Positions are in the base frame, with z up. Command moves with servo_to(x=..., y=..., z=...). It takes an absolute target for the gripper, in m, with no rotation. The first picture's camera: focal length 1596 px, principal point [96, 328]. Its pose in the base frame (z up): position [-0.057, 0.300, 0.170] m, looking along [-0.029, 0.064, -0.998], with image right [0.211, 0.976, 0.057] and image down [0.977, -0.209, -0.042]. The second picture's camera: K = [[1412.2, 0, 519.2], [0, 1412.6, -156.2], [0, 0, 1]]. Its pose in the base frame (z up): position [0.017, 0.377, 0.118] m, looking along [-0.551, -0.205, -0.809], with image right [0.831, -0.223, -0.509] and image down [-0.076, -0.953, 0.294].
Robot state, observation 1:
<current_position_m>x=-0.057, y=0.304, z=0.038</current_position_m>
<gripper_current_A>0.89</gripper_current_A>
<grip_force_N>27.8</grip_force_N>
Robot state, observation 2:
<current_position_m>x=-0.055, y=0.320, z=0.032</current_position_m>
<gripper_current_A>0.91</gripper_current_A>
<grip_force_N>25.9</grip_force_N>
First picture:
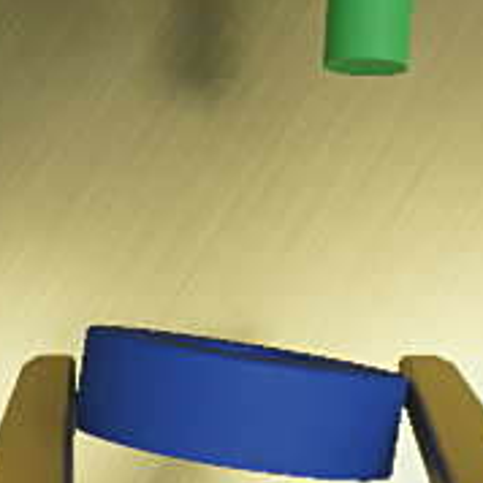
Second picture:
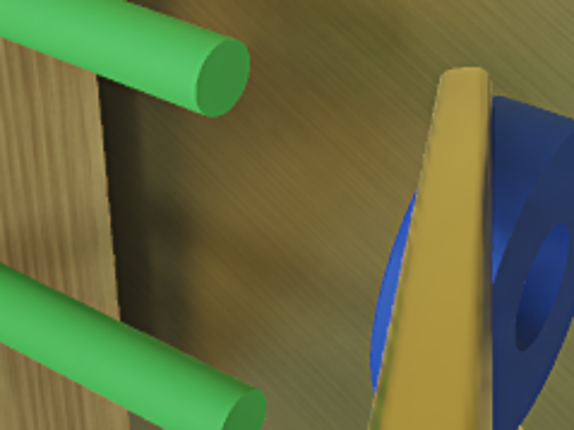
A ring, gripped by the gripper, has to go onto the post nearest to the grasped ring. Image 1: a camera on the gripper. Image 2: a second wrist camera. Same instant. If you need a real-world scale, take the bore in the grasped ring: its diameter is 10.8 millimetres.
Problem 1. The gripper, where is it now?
x=-0.055, y=0.320, z=0.032
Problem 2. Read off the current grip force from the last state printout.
25.9 N
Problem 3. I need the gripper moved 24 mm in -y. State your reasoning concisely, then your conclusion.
Now at x=-0.055, y=0.320, z=0.032
Move by x=0.000, y=-0.024, z=0.000
x: -0.055 + 0.000 = -0.055
y: 0.320 - 0.024 = 0.296
z: 0.032 + 0.000 = 0.032
Answer: servo_to(x=-0.055, y=0.296, z=0.032)
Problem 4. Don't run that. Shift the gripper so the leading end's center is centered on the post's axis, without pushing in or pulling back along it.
servo_to(x=-0.053, y=0.328, z=0.031)
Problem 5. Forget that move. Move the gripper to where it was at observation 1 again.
servo_to(x=-0.057, y=0.304, z=0.038)
